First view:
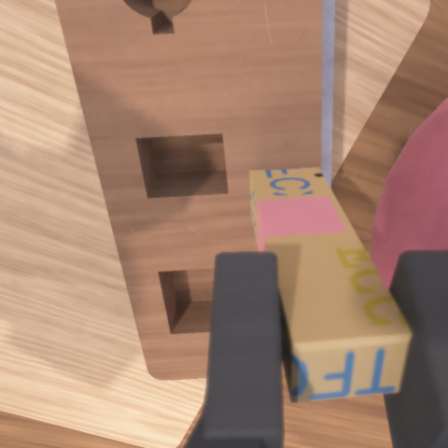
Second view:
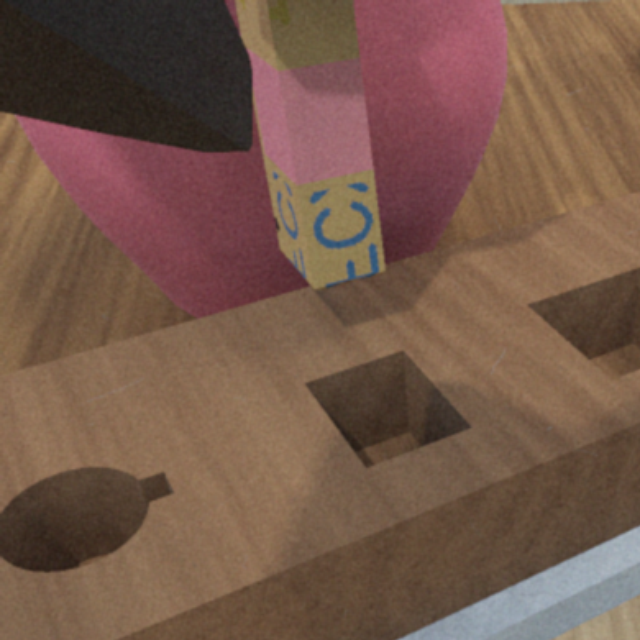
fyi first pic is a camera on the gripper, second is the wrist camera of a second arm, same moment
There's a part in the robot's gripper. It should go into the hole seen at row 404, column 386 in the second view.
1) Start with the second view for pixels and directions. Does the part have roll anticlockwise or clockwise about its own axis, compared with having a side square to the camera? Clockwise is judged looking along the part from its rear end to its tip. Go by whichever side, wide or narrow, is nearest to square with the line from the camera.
Anticlockwise
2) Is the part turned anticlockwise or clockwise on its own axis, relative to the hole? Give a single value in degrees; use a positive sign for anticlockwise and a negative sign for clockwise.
-3
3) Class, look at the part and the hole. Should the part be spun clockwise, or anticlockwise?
anticlockwise
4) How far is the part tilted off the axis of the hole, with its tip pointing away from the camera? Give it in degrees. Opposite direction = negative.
-5
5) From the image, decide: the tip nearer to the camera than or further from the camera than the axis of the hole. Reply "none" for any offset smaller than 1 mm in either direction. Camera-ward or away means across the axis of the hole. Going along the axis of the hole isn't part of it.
Further
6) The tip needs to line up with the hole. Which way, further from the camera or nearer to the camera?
Nearer
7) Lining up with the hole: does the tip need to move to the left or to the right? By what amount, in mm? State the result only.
6 mm right
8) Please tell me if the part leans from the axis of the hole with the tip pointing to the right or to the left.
Right
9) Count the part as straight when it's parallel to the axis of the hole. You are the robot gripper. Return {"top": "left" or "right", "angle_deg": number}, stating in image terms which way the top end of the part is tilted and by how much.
{"top": "left", "angle_deg": 2}
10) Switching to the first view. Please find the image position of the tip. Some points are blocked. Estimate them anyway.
(283, 189)
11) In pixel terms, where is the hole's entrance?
(183, 167)
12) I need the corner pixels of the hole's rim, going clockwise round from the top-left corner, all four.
(135, 138), (222, 133), (228, 193), (147, 198)
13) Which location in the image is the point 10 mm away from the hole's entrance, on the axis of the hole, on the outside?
(179, 182)
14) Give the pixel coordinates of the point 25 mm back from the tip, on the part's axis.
(301, 237)
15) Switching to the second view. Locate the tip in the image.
(332, 264)
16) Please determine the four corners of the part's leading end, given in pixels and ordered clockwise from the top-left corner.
(287, 254), (344, 240), (379, 274), (318, 290)
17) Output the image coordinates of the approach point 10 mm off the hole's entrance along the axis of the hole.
(381, 351)
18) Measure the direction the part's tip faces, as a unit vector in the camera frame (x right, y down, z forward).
[0.03, 0.83, 0.56]
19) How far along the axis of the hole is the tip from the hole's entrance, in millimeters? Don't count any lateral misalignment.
10 mm
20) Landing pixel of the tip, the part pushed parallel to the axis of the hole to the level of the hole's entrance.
(338, 314)
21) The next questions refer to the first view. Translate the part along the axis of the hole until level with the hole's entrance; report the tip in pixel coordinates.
(281, 174)
